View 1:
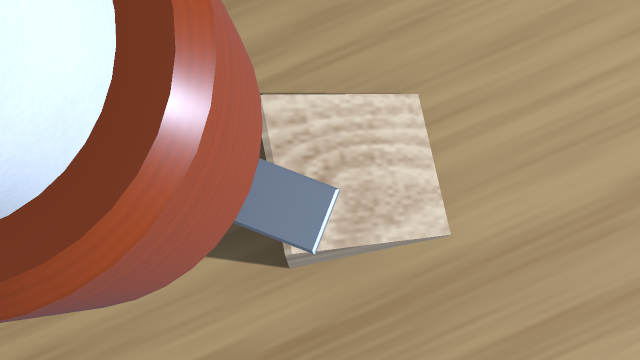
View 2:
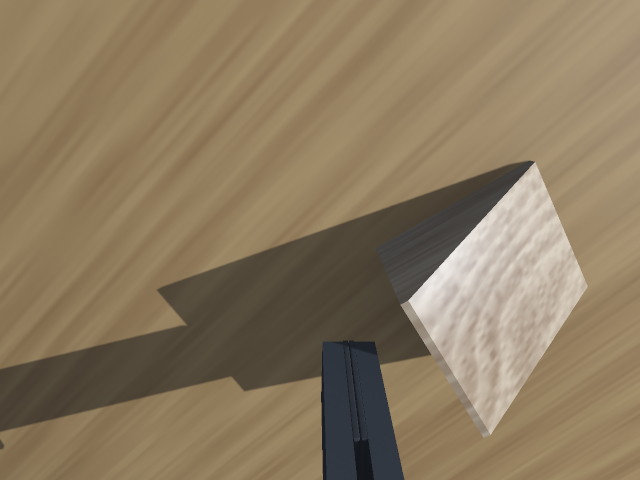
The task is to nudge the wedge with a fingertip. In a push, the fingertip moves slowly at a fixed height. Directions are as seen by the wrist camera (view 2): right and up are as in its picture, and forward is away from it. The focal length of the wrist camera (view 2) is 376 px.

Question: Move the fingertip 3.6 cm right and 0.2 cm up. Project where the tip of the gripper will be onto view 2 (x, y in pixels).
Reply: [473, 360]

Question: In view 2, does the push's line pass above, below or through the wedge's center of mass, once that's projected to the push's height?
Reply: Below it

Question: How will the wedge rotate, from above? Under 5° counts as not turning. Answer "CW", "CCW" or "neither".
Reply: CCW
